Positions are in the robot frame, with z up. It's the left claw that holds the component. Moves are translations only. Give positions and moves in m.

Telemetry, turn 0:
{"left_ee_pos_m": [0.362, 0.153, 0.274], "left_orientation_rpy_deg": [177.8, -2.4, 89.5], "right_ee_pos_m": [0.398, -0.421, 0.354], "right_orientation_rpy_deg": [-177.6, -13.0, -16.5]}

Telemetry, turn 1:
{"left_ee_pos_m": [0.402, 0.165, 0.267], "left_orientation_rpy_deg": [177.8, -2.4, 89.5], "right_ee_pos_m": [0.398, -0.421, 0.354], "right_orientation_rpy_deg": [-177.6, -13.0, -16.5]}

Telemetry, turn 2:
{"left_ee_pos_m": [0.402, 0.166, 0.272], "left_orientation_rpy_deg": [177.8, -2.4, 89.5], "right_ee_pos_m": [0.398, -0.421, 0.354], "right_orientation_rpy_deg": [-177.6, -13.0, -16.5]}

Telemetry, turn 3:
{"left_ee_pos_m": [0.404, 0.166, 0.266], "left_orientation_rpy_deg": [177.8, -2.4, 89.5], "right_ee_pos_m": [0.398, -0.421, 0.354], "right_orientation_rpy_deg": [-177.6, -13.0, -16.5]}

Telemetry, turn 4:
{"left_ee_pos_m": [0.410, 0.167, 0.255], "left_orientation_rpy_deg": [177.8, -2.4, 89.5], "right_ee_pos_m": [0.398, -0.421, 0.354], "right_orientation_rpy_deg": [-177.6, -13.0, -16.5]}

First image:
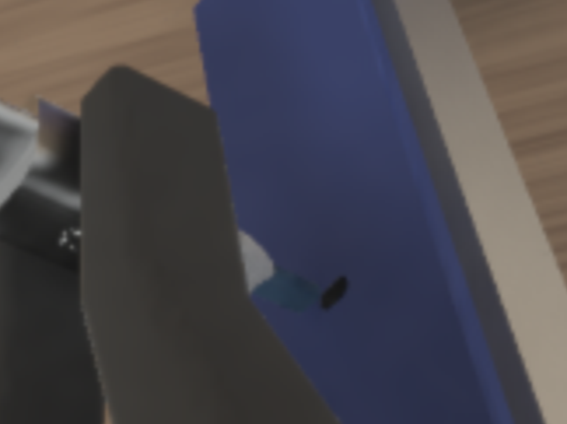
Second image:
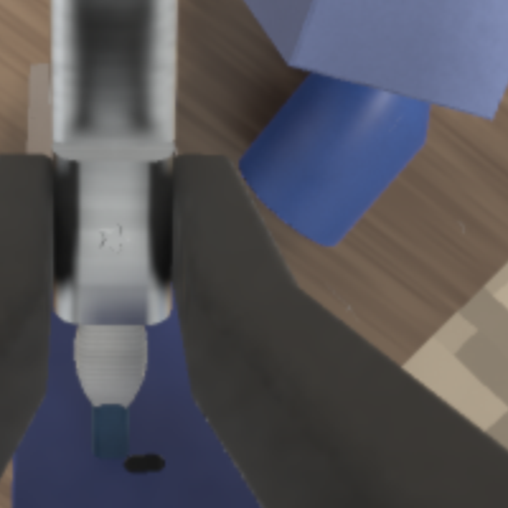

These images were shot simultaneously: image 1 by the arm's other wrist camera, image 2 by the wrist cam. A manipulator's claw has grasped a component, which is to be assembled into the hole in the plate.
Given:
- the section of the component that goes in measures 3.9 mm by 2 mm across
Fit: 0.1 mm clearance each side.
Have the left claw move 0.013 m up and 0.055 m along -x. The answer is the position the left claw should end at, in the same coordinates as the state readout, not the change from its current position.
[0.355, 0.167, 0.268]
